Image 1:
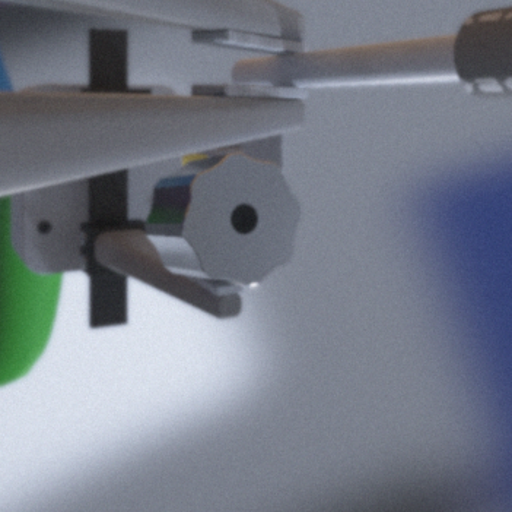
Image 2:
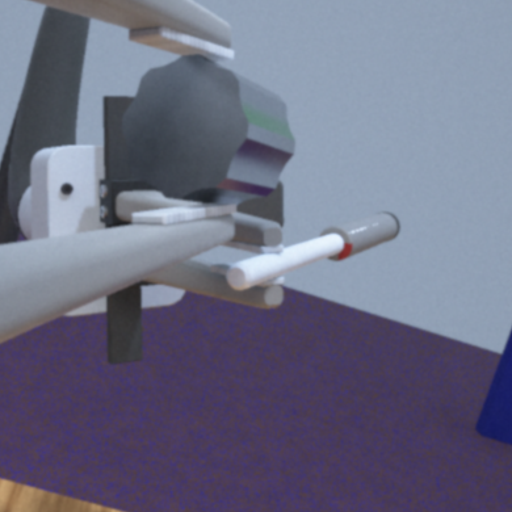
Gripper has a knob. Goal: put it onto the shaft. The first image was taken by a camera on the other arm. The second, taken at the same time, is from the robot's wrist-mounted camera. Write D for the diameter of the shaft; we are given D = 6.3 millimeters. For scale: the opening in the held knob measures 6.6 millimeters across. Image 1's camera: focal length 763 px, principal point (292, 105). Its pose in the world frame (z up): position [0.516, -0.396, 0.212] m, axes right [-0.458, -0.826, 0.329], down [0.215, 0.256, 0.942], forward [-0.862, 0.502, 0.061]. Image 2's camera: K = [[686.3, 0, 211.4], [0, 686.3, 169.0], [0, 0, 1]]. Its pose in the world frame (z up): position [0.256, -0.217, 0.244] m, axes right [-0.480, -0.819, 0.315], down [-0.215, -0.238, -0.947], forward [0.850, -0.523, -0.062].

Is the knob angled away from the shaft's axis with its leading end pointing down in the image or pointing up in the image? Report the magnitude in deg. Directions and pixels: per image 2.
7 deg down
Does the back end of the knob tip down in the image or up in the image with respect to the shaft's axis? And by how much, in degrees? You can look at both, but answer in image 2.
7 deg up
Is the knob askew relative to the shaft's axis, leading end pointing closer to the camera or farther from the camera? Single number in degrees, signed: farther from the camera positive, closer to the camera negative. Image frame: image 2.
1
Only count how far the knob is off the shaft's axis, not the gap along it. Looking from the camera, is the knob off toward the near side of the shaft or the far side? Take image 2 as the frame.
Near side
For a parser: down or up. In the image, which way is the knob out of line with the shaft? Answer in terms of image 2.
up
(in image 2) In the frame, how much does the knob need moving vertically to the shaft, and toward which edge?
30 mm, toward the bottom edge
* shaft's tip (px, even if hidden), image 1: (243, 74)
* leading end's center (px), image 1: (244, 218)
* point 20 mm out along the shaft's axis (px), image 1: (204, 77)
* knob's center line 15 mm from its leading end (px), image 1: (216, 218)
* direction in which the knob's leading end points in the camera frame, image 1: [0.49, -0.13, -0.86]
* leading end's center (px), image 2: (235, 143)
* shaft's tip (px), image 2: (236, 277)
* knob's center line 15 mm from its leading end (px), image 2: (203, 132)
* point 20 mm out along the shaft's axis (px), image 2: (193, 291)
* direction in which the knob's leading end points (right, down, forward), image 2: [0.47, 0.11, 0.87]
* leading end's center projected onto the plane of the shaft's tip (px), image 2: (244, 143)
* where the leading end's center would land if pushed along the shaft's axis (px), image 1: (254, 221)
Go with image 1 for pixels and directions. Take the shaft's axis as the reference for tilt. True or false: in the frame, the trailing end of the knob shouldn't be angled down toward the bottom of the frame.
True
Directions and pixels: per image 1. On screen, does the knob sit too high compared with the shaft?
No
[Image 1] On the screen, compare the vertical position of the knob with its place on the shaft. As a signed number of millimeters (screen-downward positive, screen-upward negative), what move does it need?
-30 mm
